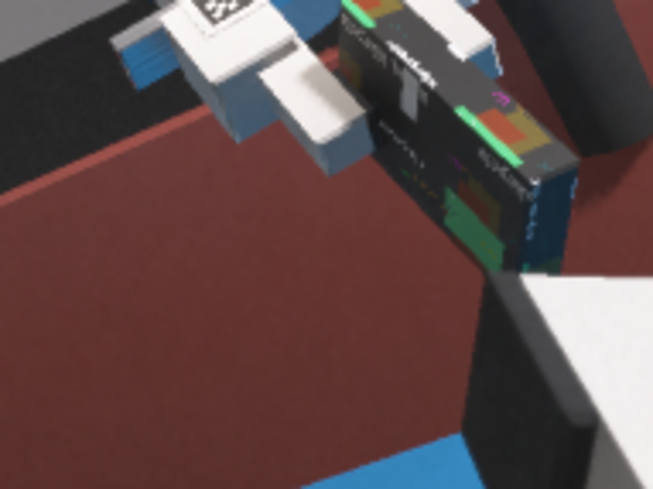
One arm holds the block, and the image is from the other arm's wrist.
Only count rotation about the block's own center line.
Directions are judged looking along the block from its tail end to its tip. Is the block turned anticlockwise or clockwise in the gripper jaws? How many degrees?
Anticlockwise, 16°
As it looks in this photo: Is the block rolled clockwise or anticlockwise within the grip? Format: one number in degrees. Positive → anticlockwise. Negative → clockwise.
-16
